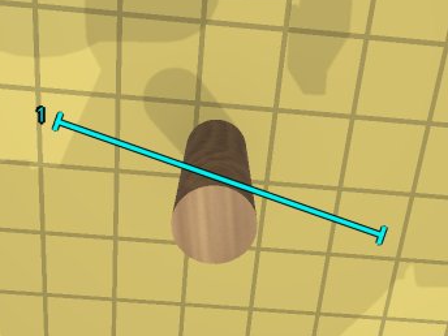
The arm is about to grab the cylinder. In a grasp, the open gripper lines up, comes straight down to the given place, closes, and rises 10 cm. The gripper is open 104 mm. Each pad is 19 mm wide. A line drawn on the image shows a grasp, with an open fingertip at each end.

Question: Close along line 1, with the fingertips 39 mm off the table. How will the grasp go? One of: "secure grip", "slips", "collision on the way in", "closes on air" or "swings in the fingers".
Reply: secure grip
